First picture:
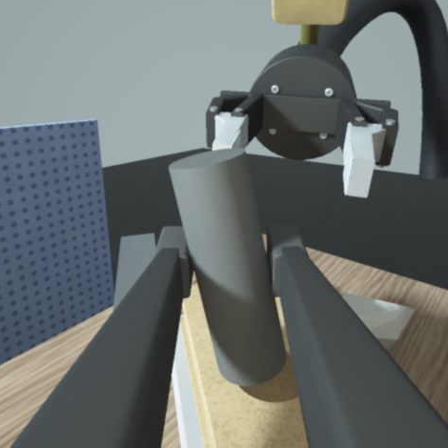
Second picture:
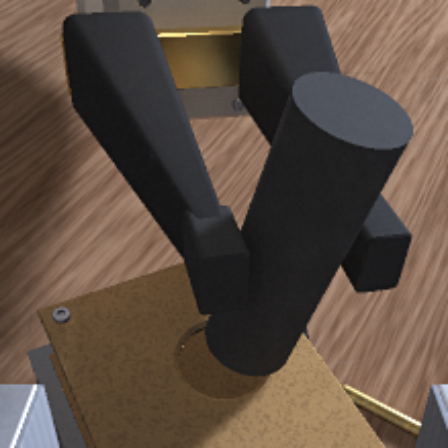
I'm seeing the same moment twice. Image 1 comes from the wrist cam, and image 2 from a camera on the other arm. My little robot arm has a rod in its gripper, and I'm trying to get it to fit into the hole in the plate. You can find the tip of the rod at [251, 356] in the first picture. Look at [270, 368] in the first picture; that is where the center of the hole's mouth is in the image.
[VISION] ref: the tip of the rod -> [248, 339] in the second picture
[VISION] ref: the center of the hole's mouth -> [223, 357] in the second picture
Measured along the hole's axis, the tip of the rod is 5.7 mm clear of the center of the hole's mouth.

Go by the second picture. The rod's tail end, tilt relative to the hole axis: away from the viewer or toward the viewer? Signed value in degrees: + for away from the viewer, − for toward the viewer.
3
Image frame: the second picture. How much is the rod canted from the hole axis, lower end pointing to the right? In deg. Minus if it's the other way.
-10
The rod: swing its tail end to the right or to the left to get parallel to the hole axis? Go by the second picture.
left
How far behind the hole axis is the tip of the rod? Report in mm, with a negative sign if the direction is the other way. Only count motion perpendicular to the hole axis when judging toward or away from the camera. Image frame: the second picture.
3.3
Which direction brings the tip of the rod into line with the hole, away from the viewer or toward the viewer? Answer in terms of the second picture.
toward
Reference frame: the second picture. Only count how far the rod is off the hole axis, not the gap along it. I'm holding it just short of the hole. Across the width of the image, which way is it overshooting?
To the right.
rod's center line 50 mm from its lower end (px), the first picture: [221, 223]
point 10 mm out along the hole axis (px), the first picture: [270, 344]
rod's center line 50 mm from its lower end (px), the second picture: [312, 198]
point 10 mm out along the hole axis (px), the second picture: [225, 336]
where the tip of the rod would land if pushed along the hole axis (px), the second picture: [246, 351]
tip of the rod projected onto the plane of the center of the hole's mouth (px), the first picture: [251, 371]
